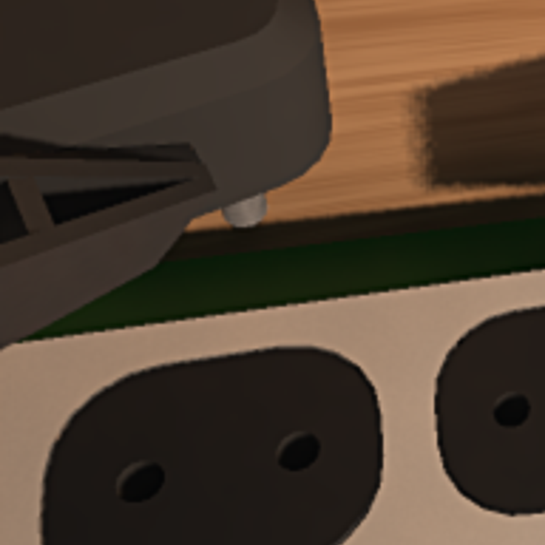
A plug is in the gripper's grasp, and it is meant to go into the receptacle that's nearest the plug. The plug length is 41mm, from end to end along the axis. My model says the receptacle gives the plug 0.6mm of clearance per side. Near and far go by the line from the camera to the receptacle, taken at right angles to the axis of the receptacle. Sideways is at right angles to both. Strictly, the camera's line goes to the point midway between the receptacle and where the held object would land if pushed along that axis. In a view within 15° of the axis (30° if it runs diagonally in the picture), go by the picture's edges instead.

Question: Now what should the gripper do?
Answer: Turn the plug 19.5° clockwise, as seen from its tail end. Move the plug 4.2 mm left and 9.2 mm toward the camera. Then guide it straight in.
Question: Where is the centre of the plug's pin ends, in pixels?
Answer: (147, 247)
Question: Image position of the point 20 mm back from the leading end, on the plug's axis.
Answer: (105, 161)
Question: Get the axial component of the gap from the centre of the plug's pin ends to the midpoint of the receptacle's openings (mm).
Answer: 54.5
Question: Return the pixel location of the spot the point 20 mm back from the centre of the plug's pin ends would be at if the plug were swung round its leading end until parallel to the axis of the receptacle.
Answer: (102, 161)
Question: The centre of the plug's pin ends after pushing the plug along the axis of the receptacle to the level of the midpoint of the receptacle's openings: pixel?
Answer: (223, 395)
